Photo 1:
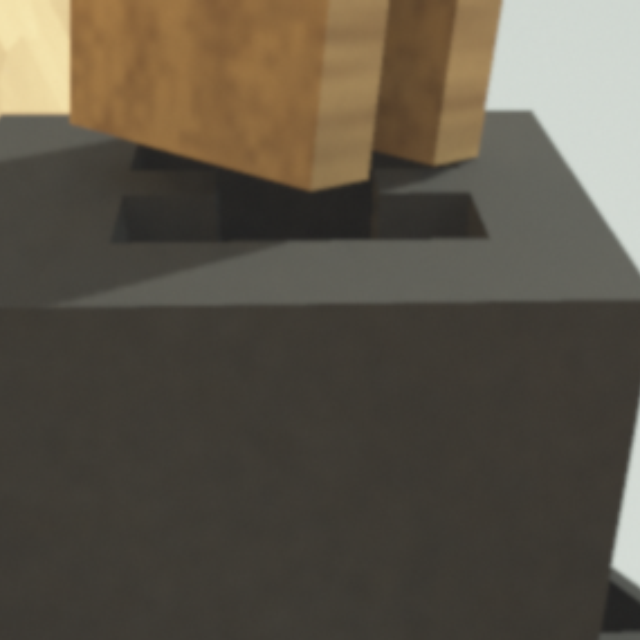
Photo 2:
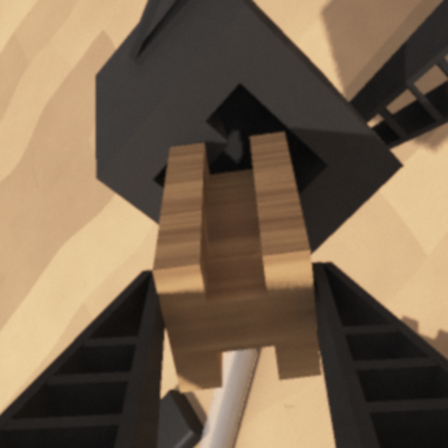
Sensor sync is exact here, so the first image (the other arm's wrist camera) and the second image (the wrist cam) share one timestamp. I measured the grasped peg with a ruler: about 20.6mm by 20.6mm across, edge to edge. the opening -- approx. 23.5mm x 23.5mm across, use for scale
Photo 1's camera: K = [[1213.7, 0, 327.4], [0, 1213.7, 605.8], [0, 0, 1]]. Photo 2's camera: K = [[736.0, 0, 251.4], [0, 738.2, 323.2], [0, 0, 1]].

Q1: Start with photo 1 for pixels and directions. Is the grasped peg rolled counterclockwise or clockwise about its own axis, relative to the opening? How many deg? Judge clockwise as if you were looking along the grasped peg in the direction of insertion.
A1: clockwise, 39°

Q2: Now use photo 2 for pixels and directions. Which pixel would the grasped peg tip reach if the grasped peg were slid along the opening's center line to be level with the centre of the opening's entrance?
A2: (233, 188)

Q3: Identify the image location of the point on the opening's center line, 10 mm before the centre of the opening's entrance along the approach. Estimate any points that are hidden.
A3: (251, 195)

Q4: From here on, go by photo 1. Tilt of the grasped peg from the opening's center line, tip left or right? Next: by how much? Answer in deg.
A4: left, 6°

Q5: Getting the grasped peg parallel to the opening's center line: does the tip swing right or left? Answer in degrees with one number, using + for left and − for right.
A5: -6

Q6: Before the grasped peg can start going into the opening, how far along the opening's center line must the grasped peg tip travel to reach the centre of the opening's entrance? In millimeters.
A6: 1.8 mm

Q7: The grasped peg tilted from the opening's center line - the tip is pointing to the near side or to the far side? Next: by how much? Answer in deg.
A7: near side, 5°

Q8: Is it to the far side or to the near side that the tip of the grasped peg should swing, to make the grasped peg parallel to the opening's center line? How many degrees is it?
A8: far side, 5°

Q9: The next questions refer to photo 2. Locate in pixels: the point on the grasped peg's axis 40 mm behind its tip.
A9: (240, 310)

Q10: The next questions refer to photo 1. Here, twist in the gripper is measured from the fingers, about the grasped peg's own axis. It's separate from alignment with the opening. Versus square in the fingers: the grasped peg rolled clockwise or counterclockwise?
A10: counterclockwise

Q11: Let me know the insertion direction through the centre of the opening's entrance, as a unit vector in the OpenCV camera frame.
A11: [-0.01, 0.80, 0.60]

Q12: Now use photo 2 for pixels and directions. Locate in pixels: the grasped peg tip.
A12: (234, 192)

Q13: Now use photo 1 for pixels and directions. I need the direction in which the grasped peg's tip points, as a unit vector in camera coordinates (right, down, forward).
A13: [-0.11, 0.85, 0.52]

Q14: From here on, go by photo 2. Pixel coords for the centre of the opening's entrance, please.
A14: (241, 172)

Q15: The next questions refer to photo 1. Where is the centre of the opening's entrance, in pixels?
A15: (296, 181)

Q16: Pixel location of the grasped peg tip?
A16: (280, 140)

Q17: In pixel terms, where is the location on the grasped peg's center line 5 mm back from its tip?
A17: (286, 64)

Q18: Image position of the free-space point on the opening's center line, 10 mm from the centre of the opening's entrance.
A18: (294, 24)

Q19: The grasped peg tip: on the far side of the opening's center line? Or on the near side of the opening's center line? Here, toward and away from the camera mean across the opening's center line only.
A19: far side

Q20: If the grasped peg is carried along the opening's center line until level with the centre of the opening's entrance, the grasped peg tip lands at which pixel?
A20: (280, 166)

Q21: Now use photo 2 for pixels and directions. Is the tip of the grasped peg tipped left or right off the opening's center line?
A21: right
